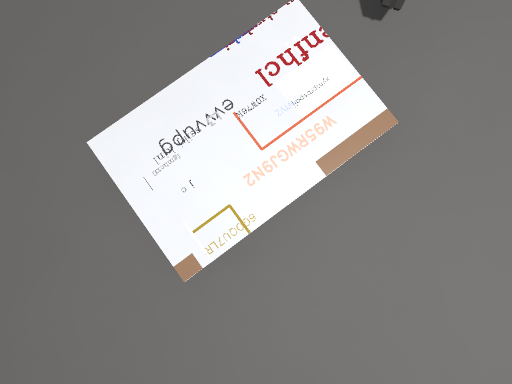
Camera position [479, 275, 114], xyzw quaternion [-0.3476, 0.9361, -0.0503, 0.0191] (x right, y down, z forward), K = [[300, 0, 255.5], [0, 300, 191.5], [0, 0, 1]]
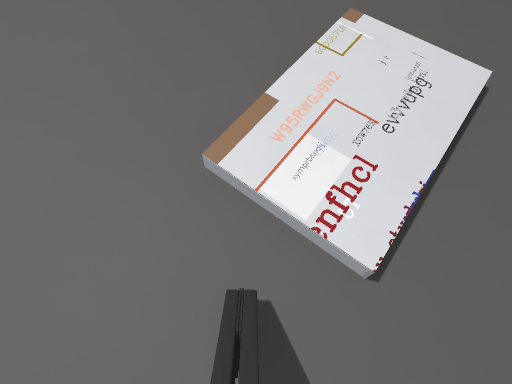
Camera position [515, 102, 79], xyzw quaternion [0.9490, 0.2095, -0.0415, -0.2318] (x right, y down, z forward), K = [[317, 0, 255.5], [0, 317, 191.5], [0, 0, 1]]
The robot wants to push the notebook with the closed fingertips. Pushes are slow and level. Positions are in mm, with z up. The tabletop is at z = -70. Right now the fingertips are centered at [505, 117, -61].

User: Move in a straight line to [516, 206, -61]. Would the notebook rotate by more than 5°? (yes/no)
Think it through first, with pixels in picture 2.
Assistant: The push goes from [241, 307] to [333, 156].
In picture 2, it goes mostly up.
The center of mass is at [356, 116].
The push's line passes through the center of mass.
Pushing up, through the center of mass, slides it with almost no turn.
Answer: no

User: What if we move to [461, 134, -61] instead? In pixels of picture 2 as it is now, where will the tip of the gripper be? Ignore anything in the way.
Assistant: [173, 230]
